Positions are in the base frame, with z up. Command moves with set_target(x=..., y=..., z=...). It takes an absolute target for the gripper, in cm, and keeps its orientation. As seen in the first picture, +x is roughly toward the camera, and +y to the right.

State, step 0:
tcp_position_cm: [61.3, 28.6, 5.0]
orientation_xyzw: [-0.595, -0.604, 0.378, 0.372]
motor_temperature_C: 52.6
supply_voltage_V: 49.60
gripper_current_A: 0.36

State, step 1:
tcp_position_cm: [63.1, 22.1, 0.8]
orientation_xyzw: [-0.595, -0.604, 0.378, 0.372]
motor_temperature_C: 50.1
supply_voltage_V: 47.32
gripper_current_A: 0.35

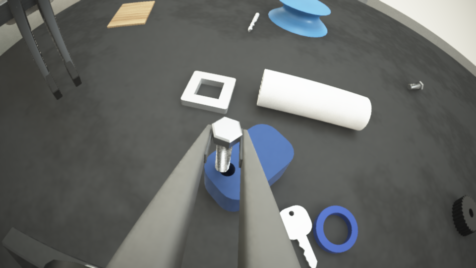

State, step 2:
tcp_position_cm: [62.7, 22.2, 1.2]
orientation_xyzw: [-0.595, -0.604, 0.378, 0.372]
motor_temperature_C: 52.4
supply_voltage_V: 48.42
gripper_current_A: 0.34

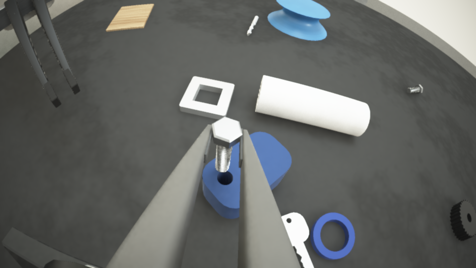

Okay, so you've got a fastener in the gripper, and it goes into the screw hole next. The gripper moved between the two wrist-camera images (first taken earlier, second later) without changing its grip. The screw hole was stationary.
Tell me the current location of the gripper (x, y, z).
[62.7, 22.2, 1.2]
